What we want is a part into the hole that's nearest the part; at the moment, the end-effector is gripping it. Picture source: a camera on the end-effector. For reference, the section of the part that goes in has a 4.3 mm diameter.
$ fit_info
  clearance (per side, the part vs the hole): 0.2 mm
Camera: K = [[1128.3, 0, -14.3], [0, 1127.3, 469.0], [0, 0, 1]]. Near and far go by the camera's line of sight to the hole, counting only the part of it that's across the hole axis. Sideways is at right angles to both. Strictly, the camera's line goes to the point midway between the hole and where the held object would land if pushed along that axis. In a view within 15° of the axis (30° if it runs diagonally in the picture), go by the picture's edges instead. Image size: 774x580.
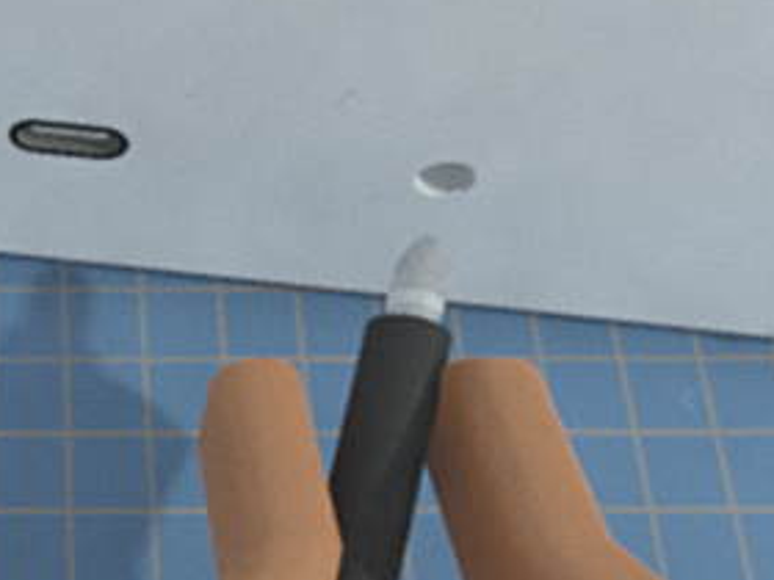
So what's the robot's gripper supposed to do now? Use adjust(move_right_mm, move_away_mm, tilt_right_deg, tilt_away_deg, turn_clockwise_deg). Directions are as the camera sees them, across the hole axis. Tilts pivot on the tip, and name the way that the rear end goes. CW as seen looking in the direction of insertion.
adjust(1.3, 1.7, 11, 0, 0)
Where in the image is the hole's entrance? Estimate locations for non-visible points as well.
[445, 179]
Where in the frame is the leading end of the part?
[429, 242]
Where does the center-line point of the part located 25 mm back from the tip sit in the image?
[364, 523]
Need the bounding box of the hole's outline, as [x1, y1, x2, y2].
[415, 163, 475, 195]
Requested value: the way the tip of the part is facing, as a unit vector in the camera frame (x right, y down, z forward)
[0.30, -0.92, 0.25]
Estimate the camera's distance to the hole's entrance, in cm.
10.8 cm
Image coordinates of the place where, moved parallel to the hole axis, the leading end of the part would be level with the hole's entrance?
[429, 170]
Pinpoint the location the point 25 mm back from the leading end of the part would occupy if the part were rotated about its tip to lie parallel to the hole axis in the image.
[430, 529]
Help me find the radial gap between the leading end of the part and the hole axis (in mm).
2.1 mm
